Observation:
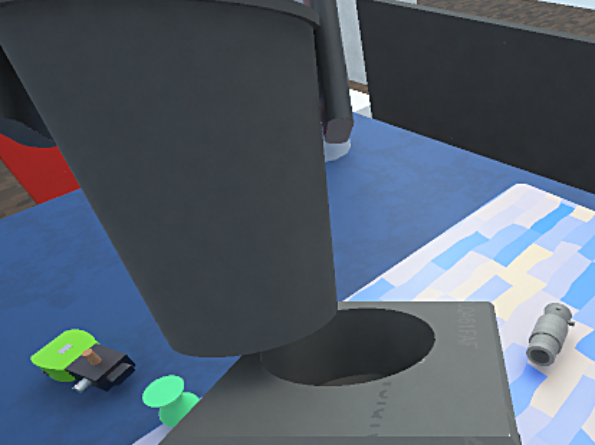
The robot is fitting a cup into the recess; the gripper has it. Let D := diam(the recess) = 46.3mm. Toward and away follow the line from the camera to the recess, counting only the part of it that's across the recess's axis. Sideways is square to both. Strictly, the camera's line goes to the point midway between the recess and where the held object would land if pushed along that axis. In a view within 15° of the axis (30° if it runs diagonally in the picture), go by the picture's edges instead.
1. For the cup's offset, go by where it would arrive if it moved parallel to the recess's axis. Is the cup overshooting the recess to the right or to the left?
left

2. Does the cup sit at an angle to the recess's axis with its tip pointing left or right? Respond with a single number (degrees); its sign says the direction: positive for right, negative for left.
+3

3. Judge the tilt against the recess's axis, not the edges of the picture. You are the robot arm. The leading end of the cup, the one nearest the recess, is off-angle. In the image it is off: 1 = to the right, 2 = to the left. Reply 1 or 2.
1

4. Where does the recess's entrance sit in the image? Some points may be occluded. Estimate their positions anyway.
[350, 340]

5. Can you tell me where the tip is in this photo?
[257, 318]

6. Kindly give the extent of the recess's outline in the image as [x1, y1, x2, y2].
[259, 308, 434, 385]

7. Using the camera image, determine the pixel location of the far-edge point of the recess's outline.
[339, 310]

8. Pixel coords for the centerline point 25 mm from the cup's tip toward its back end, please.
[228, 218]

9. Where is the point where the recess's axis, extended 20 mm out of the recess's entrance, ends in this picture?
[342, 270]

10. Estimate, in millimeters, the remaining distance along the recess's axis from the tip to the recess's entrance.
9 mm

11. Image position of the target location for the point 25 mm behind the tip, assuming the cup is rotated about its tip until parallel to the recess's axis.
[235, 218]

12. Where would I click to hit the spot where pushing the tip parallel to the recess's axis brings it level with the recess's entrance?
[265, 349]
